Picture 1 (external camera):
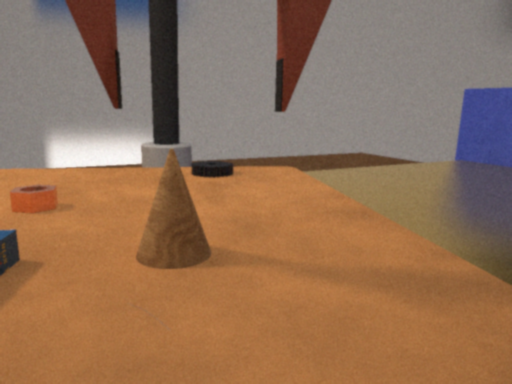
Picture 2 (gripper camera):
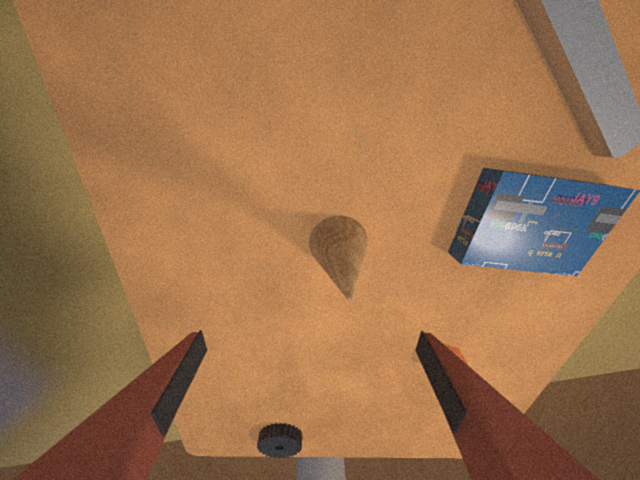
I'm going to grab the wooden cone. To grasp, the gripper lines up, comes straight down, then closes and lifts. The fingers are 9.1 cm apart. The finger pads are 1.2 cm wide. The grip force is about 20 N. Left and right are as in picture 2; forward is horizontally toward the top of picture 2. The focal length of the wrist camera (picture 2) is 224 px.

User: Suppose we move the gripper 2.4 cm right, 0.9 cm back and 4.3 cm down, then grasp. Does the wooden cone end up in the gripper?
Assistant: No

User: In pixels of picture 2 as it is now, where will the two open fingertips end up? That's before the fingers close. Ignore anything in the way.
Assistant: (278, 291) and (424, 292)
